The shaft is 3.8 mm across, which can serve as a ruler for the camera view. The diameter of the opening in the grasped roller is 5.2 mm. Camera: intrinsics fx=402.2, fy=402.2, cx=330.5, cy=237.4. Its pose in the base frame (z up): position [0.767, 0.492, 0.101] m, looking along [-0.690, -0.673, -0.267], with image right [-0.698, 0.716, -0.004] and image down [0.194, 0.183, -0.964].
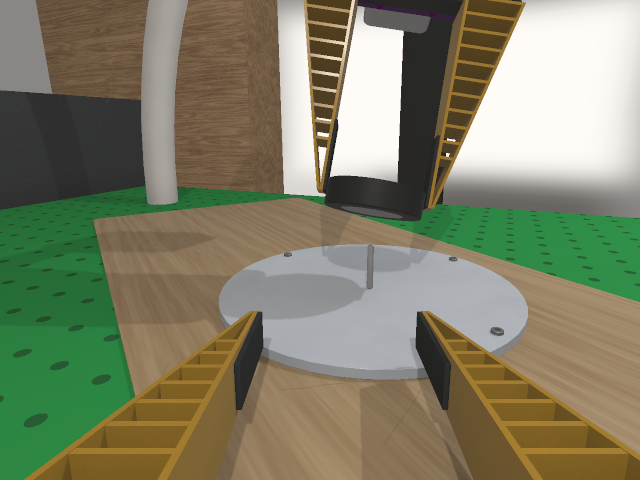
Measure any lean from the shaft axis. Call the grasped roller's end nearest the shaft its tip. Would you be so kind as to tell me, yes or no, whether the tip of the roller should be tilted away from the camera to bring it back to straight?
Yes
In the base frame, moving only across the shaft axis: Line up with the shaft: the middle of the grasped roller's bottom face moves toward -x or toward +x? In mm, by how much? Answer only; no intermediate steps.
+x, 3 mm
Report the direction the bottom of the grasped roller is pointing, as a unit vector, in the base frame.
[0.33, 0.07, -0.94]
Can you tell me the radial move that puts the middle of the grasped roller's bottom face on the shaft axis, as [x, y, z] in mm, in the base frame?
[3.0, 2.1, 0.0]
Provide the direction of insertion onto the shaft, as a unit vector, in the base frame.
[0.00, 0.00, -1.00]
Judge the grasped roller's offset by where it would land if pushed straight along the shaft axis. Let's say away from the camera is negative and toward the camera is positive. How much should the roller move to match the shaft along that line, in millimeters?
+4 mm
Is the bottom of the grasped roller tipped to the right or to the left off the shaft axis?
Left
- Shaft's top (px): (370, 245)
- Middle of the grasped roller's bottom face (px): (371, 212)
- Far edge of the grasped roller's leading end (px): (369, 216)
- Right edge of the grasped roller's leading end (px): (420, 220)
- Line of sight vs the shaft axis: 74°
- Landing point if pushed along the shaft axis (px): (371, 243)
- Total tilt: 20°
